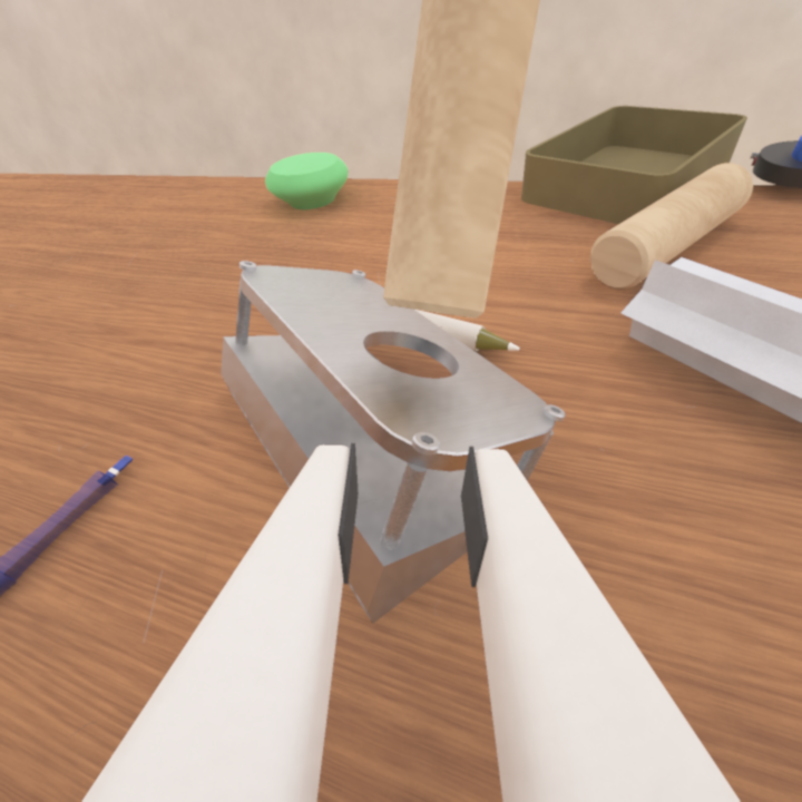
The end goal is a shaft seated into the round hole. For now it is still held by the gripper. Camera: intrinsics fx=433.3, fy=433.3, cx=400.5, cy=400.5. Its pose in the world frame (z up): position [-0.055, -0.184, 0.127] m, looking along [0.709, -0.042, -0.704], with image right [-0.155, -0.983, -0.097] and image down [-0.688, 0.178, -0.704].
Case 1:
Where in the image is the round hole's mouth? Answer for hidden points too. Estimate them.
(411, 353)
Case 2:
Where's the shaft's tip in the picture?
(432, 311)
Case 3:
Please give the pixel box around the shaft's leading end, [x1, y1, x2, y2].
[389, 305, 475, 318]
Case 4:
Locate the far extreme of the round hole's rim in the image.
(417, 336)
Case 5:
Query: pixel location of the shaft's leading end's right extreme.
(475, 318)
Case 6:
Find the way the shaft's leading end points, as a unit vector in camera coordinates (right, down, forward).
[-0.14, 0.97, 0.20]
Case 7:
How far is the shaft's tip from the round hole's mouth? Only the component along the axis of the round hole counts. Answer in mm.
15.4 mm
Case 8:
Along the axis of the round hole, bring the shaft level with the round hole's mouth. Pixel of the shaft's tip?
(417, 357)
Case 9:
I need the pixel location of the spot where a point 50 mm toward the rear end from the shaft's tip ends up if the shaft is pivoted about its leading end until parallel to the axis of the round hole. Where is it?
(493, 117)
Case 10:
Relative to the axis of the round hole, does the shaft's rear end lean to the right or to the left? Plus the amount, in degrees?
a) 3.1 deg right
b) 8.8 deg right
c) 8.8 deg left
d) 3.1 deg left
c
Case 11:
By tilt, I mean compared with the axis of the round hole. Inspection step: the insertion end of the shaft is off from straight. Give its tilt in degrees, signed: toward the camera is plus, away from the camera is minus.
17.3°
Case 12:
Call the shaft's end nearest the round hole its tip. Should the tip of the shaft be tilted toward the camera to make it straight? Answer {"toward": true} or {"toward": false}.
{"toward": false}
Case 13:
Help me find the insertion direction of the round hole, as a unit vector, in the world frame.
[-0.19, 0.38, -0.90]
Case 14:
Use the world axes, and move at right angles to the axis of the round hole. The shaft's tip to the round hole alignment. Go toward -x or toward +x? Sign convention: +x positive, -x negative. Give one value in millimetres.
2.8
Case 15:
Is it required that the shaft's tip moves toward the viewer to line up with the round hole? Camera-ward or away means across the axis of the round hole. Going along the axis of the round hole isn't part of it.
No
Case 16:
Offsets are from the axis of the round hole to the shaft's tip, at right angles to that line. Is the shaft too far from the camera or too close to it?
Too close to the camera, by 2.1 mm.
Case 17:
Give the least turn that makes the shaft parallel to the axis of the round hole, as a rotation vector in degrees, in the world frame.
[2, -18, -8]
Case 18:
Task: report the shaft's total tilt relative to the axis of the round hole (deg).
19.3 deg
